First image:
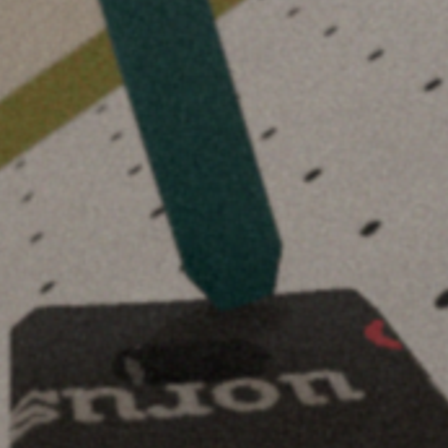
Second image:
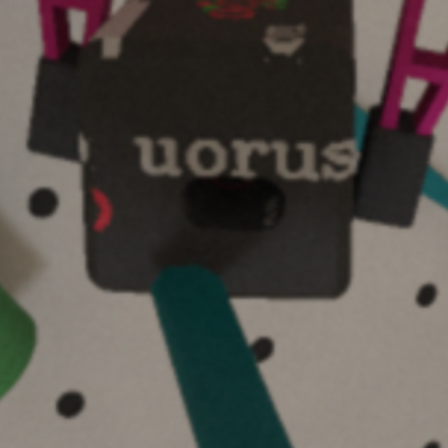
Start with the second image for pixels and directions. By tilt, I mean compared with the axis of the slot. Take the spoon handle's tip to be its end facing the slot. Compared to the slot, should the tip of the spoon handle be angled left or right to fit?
Right.
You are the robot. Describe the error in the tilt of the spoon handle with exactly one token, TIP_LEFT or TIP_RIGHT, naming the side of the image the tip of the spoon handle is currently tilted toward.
TIP_LEFT
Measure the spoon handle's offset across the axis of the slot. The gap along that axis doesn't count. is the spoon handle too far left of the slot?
yes
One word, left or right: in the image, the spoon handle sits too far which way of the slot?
left
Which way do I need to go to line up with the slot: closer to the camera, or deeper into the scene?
Closer to the camera.
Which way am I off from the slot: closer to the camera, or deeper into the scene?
Deeper into the scene.
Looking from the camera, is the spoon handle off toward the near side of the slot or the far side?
Far side
